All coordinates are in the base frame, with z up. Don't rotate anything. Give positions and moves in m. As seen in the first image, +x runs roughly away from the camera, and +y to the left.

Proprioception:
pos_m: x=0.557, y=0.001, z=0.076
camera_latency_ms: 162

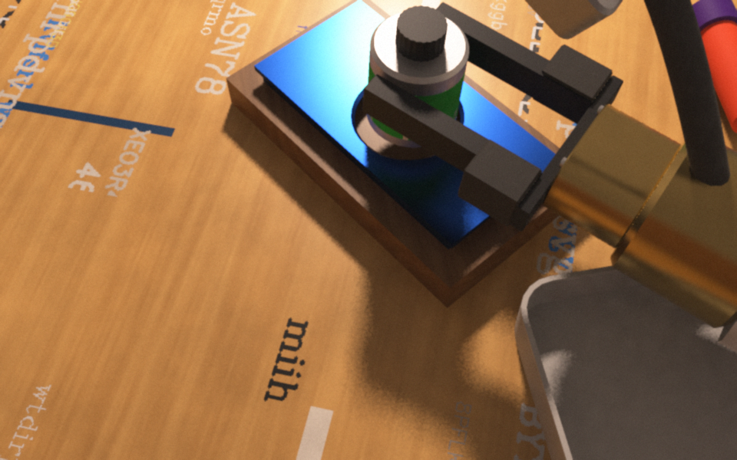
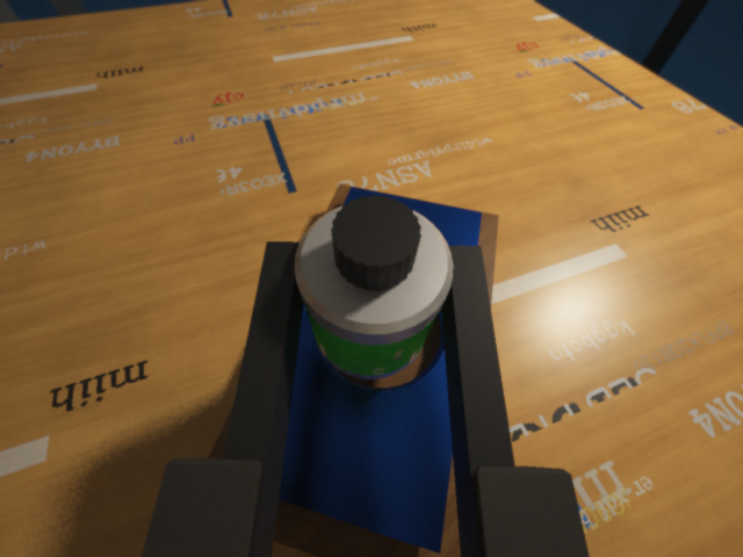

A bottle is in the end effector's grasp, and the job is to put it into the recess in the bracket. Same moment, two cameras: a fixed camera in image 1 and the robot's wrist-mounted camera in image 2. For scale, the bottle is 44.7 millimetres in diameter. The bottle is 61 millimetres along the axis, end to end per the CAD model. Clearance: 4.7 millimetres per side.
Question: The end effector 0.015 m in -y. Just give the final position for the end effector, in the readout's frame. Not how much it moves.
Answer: x=0.557, y=-0.014, z=0.076
